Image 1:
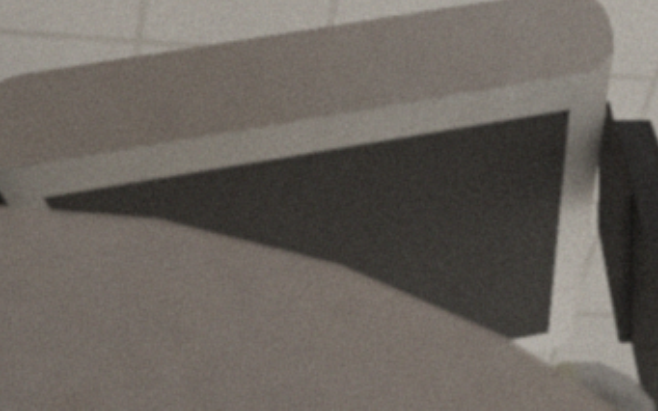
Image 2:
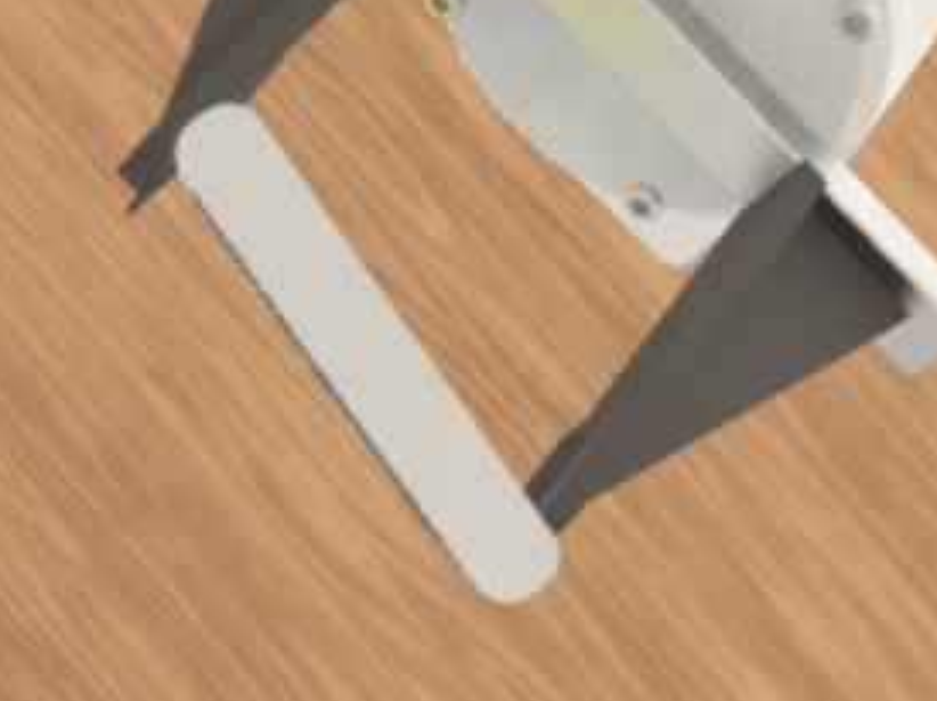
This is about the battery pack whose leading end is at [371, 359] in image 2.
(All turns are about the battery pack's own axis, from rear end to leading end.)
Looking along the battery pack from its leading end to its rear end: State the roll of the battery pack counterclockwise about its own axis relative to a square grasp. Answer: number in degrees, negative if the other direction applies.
-11
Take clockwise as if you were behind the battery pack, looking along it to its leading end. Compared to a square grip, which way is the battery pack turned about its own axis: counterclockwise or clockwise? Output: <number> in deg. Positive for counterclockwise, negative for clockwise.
+11
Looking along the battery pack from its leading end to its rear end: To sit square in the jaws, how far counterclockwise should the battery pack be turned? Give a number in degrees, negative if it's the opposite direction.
+11
